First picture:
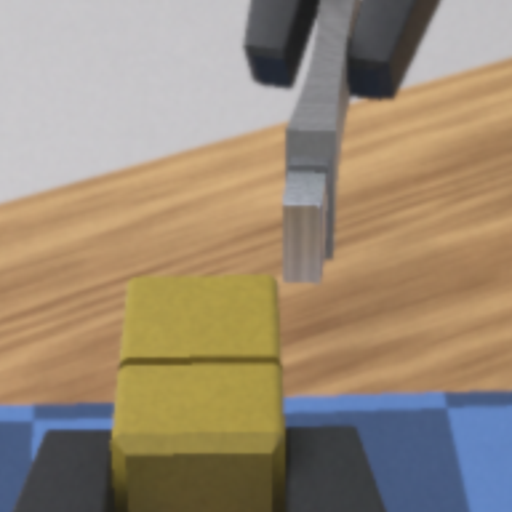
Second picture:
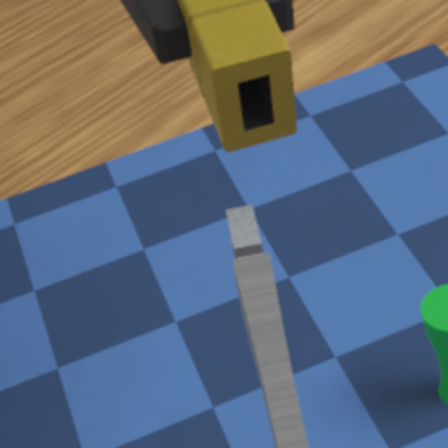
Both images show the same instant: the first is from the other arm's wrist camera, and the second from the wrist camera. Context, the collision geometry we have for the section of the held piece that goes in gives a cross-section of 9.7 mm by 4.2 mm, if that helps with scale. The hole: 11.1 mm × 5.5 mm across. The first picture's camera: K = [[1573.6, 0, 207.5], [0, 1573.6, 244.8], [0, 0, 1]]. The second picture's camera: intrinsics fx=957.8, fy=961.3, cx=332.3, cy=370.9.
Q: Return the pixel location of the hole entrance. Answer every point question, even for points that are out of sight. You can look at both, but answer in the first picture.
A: [205, 363]
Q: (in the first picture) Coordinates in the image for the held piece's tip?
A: [301, 244]
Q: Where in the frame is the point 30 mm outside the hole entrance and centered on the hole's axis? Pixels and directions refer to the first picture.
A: [208, 204]
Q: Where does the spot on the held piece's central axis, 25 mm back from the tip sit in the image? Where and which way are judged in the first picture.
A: [318, 147]
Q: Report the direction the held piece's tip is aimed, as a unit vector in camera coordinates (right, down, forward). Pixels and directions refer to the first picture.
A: [-0.13, 0.47, -0.87]
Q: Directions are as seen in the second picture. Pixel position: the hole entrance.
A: [256, 103]
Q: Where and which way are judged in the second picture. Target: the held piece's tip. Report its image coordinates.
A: [241, 224]
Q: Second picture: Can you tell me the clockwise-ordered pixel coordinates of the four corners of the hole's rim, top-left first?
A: [237, 83], [269, 74], [274, 123], [244, 131]
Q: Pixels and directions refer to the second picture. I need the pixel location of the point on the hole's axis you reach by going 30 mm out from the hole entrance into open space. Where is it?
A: [314, 235]
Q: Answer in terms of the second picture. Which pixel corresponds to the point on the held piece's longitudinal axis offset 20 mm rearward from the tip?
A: [265, 332]
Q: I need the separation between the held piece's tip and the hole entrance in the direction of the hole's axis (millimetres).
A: 23
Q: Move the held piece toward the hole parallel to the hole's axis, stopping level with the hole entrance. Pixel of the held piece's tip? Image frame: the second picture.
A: [201, 124]
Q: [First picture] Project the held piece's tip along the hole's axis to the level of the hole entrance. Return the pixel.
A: [311, 371]
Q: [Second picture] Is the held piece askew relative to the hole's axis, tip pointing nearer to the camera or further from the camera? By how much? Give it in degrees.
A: 1.7° nearer
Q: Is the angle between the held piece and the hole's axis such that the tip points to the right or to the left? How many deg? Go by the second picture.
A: 7.4° right
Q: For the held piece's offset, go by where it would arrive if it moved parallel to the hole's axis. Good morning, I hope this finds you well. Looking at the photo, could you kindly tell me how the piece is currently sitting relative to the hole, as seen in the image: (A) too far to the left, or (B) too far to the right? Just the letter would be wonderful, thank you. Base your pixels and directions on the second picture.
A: A
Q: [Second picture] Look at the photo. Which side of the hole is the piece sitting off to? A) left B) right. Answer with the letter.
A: A
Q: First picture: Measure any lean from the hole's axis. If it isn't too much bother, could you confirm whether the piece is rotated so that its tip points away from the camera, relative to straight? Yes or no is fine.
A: No
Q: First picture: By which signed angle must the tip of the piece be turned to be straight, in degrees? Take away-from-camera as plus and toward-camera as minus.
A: +3.1°
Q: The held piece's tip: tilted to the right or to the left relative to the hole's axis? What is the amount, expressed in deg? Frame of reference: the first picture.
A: 7.0° left
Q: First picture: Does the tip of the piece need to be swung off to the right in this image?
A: Yes.
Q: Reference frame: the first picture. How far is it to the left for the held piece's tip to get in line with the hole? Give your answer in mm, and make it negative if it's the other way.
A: 10
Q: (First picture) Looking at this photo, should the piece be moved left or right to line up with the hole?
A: It should be moved left.
